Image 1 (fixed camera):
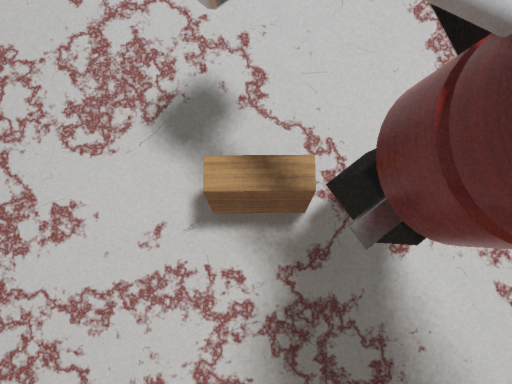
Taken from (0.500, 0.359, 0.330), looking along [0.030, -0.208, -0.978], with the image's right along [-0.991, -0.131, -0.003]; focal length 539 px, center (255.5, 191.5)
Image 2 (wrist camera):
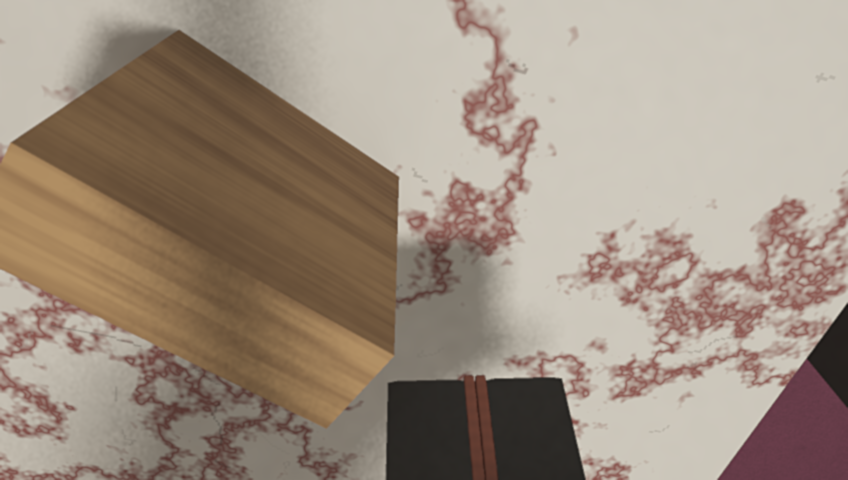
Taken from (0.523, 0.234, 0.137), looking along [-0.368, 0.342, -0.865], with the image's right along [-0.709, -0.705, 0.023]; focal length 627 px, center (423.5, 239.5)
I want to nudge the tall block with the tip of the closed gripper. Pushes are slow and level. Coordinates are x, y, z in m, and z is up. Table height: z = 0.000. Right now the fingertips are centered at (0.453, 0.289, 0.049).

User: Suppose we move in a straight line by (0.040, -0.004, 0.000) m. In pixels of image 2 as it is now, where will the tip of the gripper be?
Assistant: (324, 278)

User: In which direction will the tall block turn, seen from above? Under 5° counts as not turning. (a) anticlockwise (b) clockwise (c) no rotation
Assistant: a

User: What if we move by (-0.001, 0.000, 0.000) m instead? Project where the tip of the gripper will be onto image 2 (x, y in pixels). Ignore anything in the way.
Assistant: (474, 411)

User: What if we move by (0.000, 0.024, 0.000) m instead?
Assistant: (387, 470)

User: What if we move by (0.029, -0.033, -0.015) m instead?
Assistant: (490, 169)

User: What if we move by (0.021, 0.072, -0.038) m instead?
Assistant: (212, 410)
